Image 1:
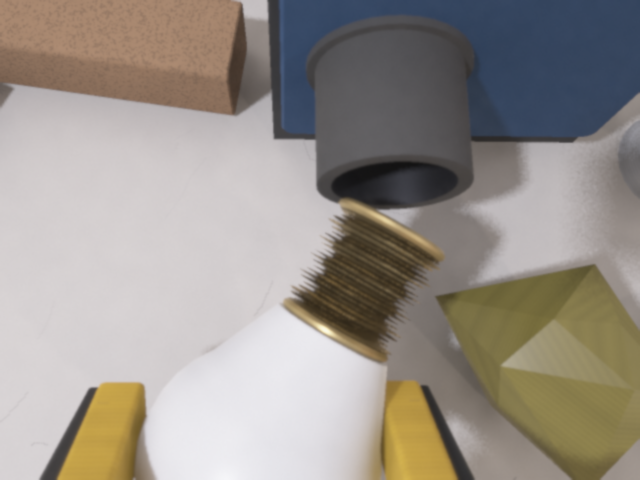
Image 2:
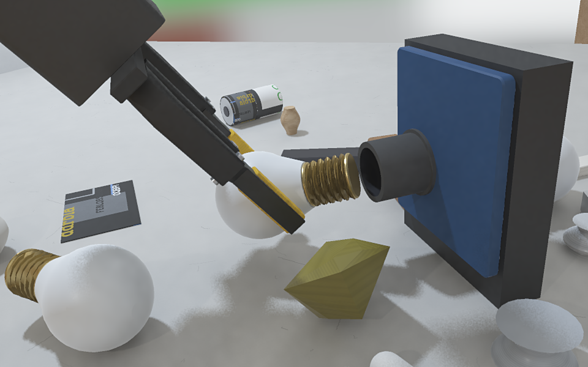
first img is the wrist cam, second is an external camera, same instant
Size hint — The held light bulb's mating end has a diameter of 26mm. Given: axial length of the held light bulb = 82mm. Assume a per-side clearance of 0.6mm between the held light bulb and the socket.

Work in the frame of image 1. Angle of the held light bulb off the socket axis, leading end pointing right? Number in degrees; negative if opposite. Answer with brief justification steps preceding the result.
Leading end at (393, 226)
50 mm back along its center line: (275, 434)
If it were straight, that would be at (404, 478)
The difference has a component of 131.6 px left
At about 5.0 px/mm, that's 131.6 / 5.0 = 26.3 mm
Its tail end leans asin(26.3 / 50) = 32° that way, so its leading end points right
Answer: 32
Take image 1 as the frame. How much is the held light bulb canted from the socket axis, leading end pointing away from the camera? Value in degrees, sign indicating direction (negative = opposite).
-10
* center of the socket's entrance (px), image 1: (394, 185)
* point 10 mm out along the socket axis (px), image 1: (395, 230)
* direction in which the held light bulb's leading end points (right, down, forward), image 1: [0.50, -0.87, 0.02]
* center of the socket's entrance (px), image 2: (370, 172)
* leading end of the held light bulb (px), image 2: (354, 175)
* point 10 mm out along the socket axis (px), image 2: (353, 175)
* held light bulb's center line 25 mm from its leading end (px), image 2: (310, 184)
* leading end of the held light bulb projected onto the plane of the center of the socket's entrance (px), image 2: (369, 171)
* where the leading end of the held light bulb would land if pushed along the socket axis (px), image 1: (392, 185)
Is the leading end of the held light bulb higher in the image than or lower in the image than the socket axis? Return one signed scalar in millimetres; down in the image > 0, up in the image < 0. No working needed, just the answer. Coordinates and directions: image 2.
-0.3
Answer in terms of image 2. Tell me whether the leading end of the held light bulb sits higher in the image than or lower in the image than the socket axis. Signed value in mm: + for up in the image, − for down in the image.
0.3
